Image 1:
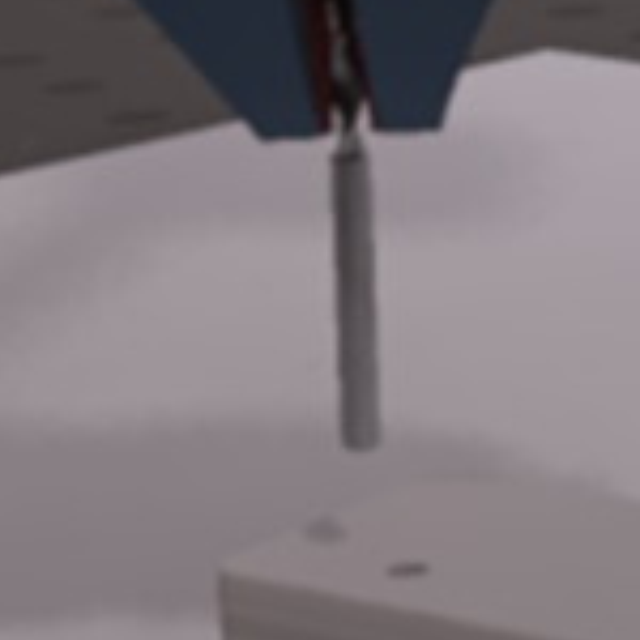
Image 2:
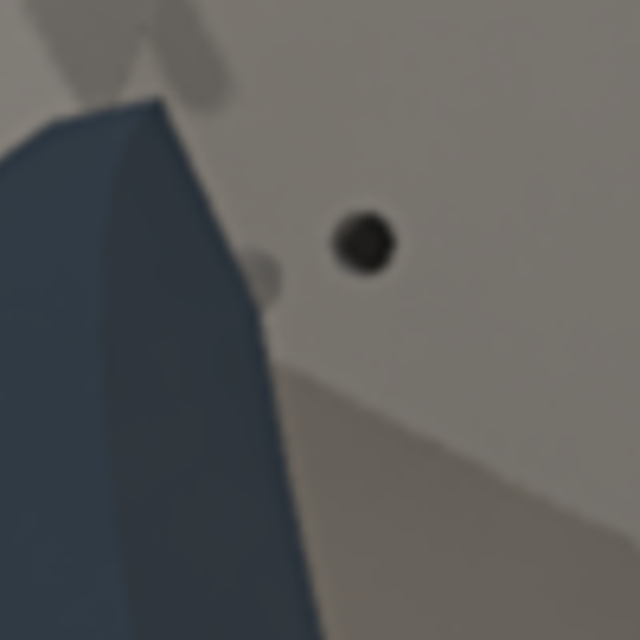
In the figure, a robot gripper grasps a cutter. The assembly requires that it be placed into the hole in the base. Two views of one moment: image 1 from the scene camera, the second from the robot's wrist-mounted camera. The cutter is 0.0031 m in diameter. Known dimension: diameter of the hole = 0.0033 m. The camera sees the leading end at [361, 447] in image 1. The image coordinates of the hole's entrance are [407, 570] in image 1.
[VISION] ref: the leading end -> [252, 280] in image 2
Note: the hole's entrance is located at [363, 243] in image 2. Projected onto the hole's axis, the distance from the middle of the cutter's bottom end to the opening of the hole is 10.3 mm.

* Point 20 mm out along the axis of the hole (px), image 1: [390, 317]
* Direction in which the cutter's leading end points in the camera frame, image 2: [0.13, -0.02, 0.99]
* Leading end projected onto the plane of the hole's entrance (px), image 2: [315, 279]
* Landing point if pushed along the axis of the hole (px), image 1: [370, 577]
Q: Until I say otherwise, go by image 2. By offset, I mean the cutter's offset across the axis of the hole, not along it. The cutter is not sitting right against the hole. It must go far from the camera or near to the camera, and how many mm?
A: Near to the camera, by 2.5 mm.
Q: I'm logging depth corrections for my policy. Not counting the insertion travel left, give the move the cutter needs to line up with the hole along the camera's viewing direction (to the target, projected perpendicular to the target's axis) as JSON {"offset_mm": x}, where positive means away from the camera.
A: {"offset_mm": -2.5}
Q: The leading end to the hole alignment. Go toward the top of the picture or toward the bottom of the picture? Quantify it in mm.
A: 1.7 mm up
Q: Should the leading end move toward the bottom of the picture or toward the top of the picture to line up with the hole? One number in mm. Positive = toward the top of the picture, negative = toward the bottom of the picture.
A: 1.7
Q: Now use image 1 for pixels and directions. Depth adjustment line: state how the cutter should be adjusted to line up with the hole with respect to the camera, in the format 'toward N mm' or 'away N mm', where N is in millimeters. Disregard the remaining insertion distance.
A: away 1.1 mm
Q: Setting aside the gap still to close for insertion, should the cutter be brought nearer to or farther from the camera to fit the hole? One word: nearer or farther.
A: farther
